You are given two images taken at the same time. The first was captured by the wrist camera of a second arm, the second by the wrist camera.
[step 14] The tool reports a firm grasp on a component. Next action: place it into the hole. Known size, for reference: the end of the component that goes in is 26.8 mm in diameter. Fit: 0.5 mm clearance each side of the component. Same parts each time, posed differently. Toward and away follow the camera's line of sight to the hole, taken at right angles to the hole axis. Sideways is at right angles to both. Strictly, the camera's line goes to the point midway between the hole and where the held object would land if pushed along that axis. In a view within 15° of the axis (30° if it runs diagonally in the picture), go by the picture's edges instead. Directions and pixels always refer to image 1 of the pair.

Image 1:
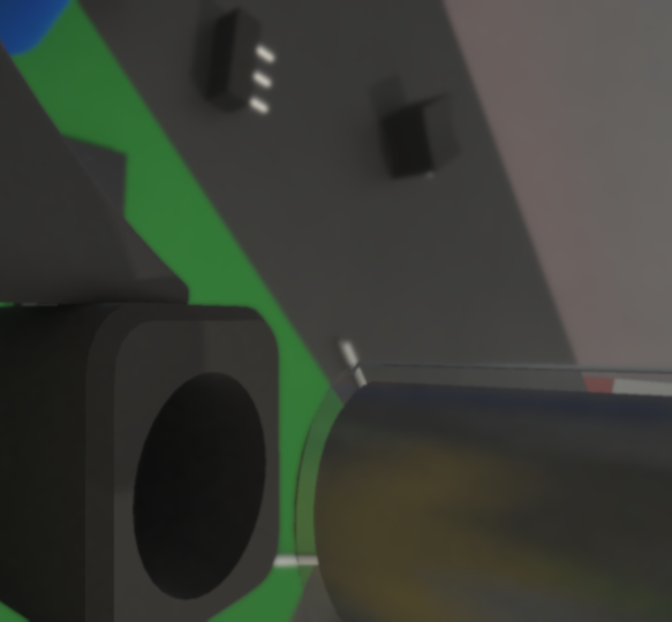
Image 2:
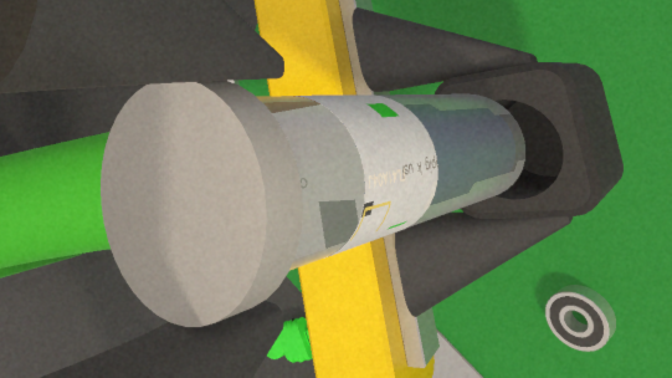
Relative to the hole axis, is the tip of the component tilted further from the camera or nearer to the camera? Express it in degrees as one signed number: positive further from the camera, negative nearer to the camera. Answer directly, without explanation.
3

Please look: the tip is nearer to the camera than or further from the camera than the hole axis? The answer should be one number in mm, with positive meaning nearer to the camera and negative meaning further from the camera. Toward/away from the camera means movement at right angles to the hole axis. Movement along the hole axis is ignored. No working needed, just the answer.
3.9
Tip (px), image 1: [359, 498]
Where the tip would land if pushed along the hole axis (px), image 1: [194, 460]

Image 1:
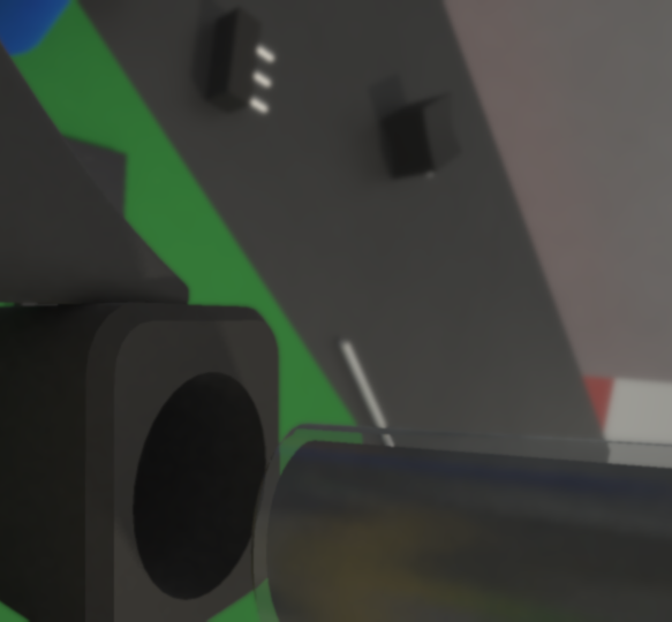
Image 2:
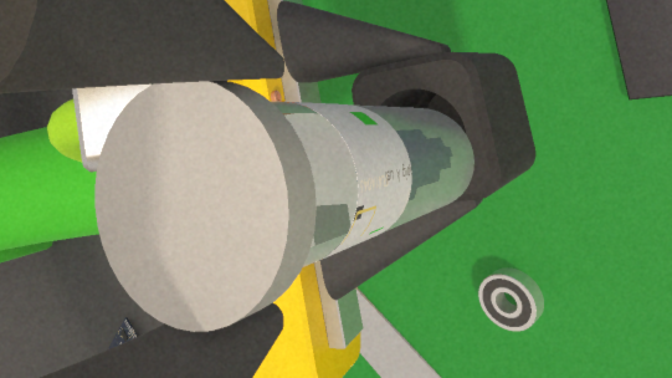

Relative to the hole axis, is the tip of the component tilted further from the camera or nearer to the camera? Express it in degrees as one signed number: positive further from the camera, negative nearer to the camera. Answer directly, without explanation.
-2

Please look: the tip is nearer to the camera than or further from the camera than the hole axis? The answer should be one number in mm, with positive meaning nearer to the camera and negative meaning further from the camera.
-5.9
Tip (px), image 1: [299, 536]
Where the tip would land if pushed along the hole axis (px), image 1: [228, 515]

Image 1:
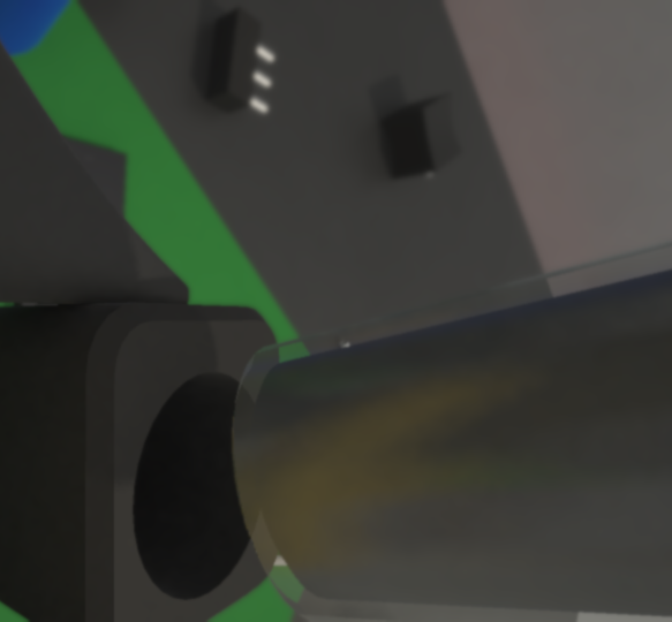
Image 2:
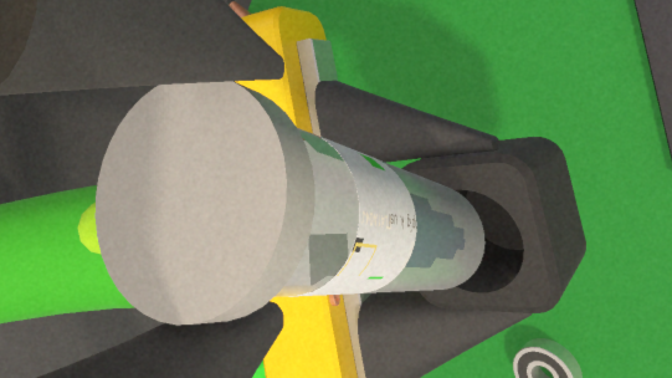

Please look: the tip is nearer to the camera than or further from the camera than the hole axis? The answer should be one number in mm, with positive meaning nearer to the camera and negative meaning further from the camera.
5.7
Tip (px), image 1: [296, 473]
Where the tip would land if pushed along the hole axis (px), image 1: [187, 450]
